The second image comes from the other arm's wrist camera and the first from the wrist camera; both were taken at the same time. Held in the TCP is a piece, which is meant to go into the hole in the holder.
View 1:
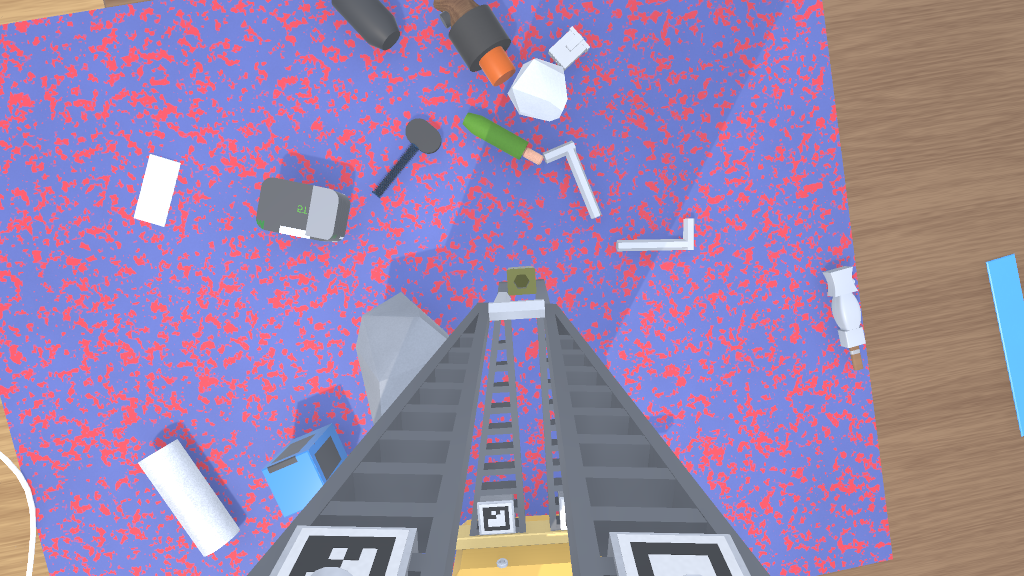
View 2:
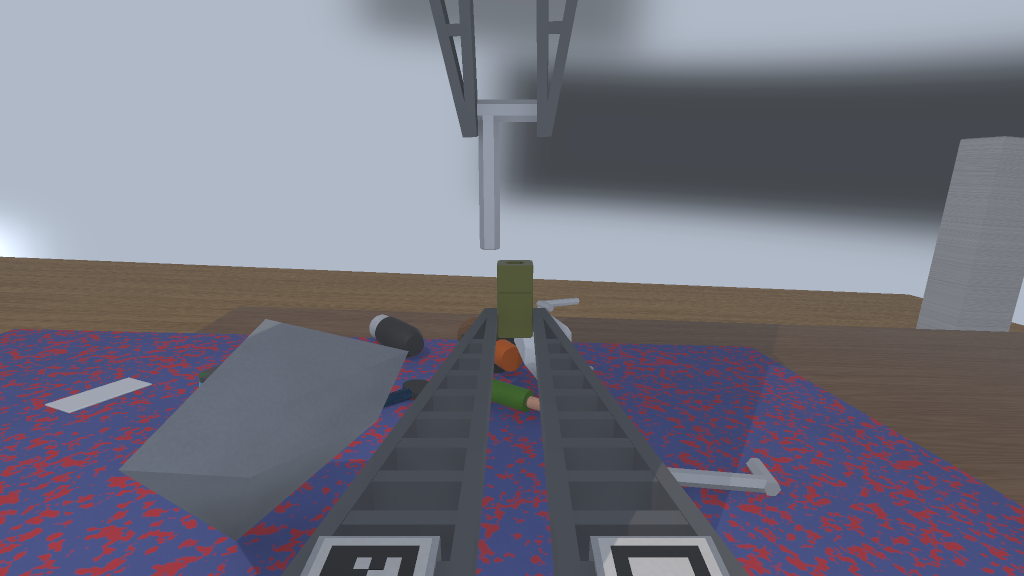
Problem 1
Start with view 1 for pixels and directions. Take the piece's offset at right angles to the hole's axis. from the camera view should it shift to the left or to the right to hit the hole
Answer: to the right
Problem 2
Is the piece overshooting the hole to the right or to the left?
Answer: left
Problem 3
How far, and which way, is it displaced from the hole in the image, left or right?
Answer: 7.4 mm left
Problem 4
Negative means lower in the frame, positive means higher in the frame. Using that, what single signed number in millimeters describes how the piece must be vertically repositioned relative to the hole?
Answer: +6.5 mm
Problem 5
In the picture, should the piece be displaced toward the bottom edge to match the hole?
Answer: No
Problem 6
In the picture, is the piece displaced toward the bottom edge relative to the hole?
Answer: Yes
